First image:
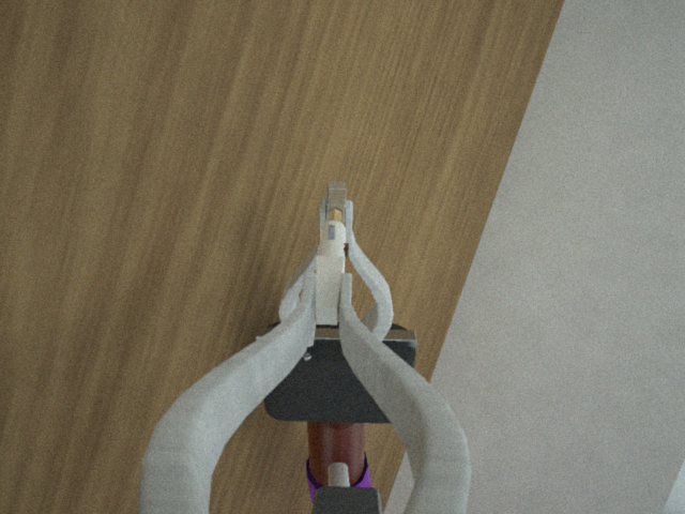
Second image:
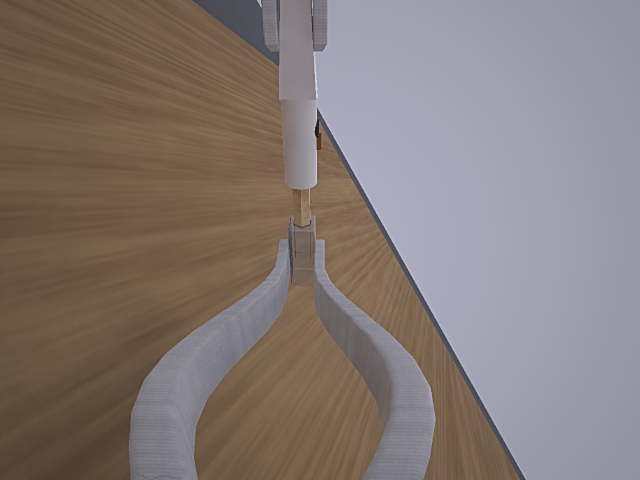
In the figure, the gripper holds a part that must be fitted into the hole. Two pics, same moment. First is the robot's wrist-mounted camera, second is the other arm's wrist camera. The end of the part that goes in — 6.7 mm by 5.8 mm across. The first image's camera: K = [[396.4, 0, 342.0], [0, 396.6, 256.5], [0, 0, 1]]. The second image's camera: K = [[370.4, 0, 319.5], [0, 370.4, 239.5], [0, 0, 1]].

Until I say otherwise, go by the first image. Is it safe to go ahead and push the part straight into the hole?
Yes. It's lined up and straight, so slide it straight in.
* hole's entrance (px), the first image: (335, 214)
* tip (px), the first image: (335, 214)
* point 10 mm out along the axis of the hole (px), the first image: (334, 224)
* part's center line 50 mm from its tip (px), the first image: (330, 276)
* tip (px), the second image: (302, 221)
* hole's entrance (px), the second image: (302, 222)
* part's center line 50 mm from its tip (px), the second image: (298, 75)
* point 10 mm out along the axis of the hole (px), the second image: (301, 198)
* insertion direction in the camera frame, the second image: [-0.01, 0.80, 0.60]
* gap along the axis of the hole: 0.3 mm
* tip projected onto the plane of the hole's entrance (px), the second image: (302, 222)
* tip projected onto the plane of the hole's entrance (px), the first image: (335, 214)
